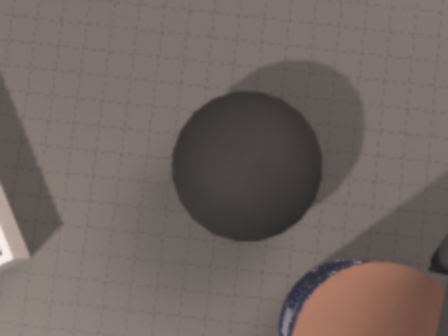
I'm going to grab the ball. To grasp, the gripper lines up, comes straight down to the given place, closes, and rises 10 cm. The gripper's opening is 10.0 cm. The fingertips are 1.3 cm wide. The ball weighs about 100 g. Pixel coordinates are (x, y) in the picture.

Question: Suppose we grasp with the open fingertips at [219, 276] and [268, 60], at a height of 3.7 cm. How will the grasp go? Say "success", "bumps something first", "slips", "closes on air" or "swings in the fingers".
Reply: success
